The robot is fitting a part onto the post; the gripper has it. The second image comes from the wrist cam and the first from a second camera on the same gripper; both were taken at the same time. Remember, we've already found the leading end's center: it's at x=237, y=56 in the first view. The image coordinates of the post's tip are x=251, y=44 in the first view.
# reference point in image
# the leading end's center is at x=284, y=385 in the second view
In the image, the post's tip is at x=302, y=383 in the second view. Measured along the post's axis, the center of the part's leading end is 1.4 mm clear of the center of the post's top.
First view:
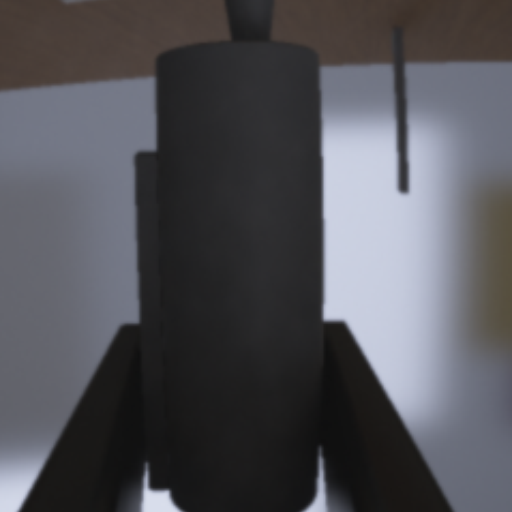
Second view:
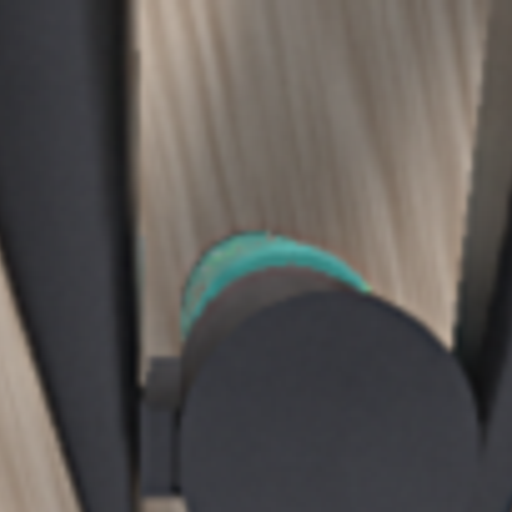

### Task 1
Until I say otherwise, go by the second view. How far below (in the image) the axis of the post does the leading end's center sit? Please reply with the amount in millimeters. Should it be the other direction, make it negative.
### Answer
0.0

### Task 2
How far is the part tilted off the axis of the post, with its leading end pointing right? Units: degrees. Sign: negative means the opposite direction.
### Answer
0

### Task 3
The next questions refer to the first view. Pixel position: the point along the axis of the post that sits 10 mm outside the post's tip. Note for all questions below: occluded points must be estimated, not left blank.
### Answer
x=253, y=130

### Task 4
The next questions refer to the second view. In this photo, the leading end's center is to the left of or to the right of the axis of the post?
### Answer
left

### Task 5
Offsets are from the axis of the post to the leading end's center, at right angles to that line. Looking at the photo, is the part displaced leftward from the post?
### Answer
Yes

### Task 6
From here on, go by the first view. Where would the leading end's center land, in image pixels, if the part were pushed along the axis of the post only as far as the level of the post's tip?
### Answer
x=236, y=44

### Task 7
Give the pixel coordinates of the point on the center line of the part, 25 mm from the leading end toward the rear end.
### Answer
x=242, y=274

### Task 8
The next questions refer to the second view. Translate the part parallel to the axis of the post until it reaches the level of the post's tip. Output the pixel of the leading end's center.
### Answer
x=283, y=383

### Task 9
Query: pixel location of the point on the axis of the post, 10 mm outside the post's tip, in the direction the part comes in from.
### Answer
x=309, y=393
